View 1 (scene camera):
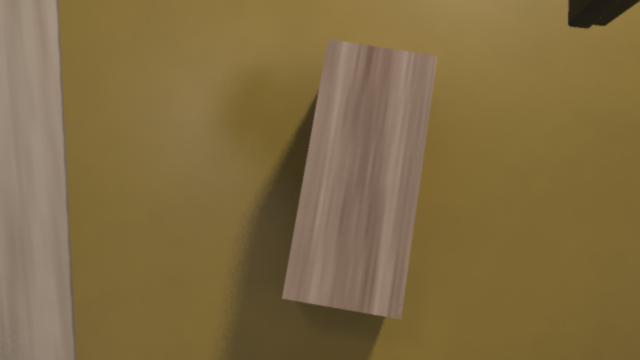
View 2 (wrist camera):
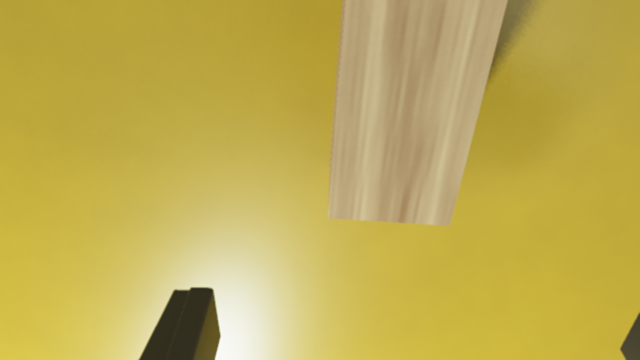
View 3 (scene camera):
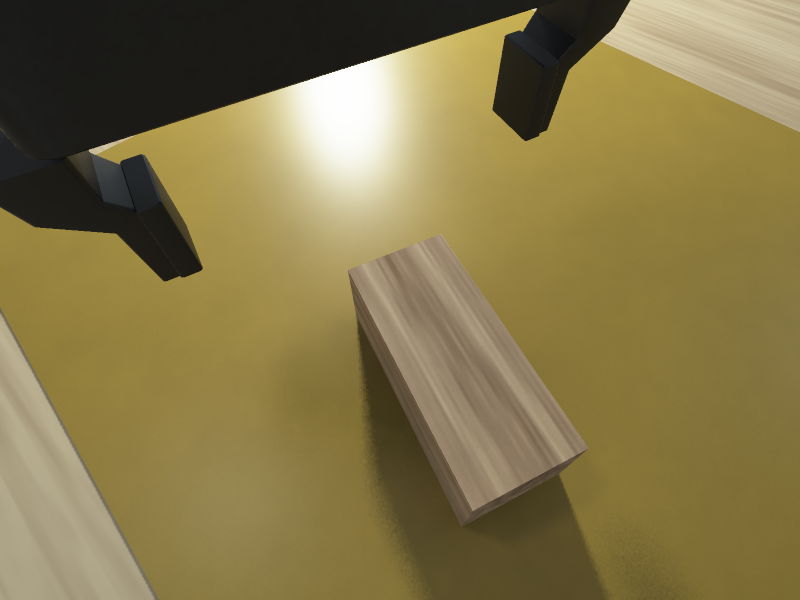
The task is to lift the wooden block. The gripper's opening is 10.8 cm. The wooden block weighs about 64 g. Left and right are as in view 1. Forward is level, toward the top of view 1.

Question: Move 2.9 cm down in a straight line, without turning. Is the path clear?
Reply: Yes.
